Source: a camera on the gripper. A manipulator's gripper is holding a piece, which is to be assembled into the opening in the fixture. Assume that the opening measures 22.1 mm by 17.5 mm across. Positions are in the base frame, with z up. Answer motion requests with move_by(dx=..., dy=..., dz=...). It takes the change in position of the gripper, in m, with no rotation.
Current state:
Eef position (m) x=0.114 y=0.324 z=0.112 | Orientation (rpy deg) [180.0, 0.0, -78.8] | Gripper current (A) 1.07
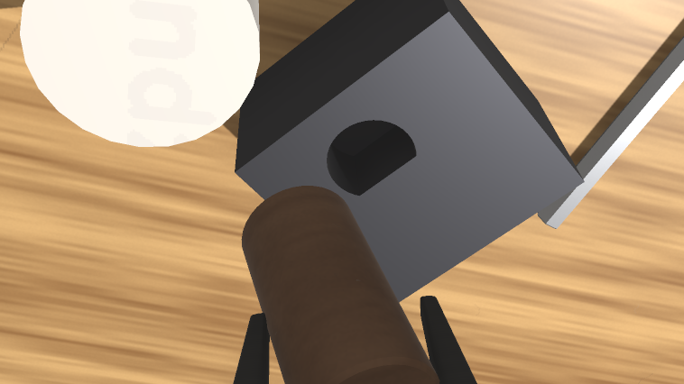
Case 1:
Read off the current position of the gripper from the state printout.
x=0.114 y=0.324 z=0.112
